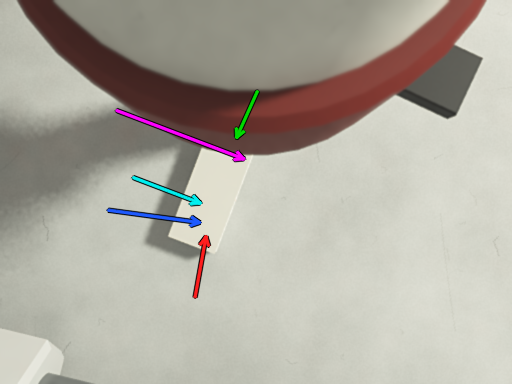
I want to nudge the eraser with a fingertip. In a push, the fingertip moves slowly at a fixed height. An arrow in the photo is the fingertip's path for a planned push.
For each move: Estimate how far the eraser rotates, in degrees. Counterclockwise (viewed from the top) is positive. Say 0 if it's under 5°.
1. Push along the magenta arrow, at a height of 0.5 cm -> -51
